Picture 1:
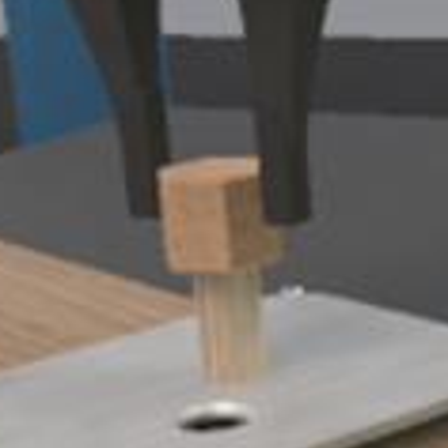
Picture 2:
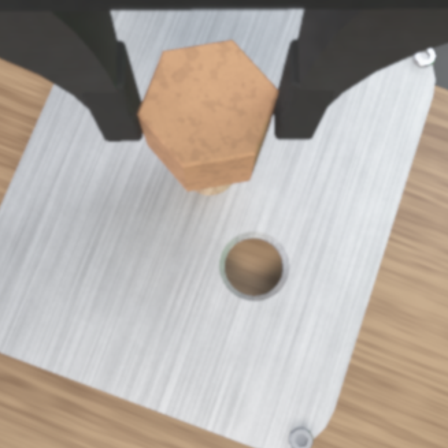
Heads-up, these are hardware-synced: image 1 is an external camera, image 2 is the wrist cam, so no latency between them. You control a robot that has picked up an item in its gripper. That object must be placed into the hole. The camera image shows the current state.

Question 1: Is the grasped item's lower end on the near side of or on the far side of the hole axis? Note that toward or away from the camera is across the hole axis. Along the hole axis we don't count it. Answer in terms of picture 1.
far side

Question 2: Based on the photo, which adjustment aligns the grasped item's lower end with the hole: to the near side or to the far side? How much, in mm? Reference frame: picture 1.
near side, 27.2 mm

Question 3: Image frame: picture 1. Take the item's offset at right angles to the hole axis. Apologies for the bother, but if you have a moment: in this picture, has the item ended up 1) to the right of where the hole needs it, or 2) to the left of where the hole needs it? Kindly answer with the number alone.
1

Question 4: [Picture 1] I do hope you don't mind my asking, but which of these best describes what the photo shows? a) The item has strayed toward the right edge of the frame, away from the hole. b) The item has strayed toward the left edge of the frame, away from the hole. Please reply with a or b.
a

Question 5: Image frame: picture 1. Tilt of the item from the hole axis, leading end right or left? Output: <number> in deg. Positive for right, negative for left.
0

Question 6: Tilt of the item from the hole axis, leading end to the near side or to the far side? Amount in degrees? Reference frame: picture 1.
0°
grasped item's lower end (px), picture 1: (235, 374)
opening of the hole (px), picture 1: (212, 417)
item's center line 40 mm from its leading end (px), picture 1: (217, 196)
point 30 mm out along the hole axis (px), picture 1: (198, 277)
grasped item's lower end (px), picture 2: (209, 168)
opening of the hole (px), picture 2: (254, 265)
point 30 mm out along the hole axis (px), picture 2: (264, 248)
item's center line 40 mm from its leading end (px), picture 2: (208, 112)
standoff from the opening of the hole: 0.2 mm
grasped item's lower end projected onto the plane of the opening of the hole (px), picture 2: (209, 168)
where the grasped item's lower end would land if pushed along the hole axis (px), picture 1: (235, 375)
